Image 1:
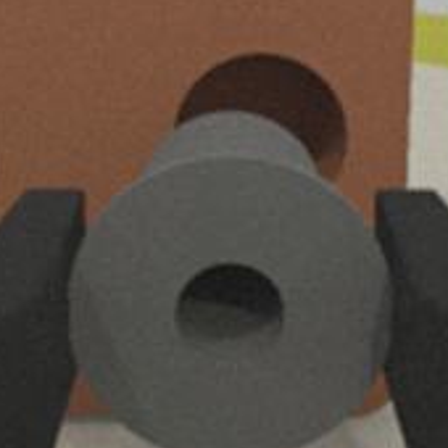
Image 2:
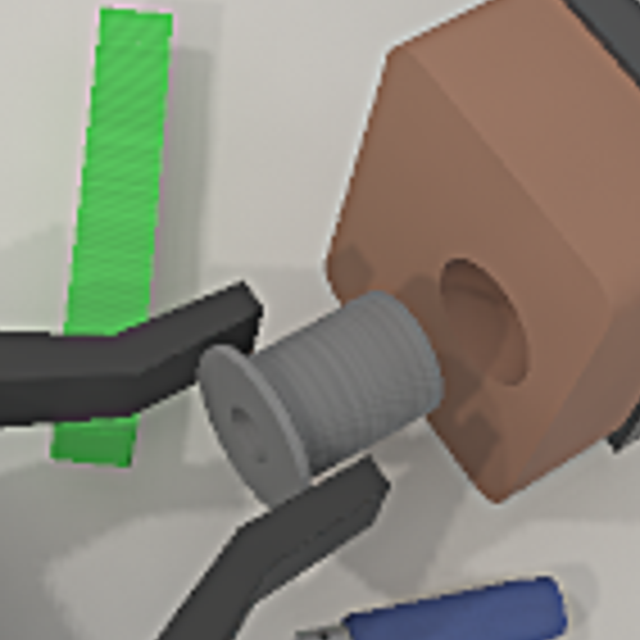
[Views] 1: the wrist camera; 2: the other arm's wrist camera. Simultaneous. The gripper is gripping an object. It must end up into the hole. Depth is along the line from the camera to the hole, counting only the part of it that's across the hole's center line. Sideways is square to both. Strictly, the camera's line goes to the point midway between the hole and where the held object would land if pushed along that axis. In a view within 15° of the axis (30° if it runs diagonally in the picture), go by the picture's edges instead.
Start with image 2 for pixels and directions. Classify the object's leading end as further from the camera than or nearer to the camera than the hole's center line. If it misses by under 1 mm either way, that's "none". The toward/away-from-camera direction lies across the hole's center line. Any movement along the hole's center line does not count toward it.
Further

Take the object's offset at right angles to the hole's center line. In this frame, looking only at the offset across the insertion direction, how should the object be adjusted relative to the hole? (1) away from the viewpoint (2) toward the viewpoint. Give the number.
2

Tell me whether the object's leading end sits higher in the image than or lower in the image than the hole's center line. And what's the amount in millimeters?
3 mm higher

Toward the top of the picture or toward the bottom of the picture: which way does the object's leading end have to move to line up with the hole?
Down

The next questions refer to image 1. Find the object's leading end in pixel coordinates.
(230, 200)

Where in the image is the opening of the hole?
(260, 138)

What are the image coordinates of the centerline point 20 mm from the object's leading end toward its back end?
(230, 263)

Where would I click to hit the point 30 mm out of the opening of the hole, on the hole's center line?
(268, 213)

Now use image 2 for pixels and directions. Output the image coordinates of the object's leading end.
(401, 351)

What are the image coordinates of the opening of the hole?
(484, 322)

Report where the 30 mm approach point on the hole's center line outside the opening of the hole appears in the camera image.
(346, 400)

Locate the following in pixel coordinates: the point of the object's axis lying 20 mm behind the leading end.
(308, 402)

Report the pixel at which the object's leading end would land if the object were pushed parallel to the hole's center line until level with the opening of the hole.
(464, 315)

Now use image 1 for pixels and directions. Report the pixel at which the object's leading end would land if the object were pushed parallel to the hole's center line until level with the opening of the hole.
(230, 165)

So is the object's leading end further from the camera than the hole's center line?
Yes
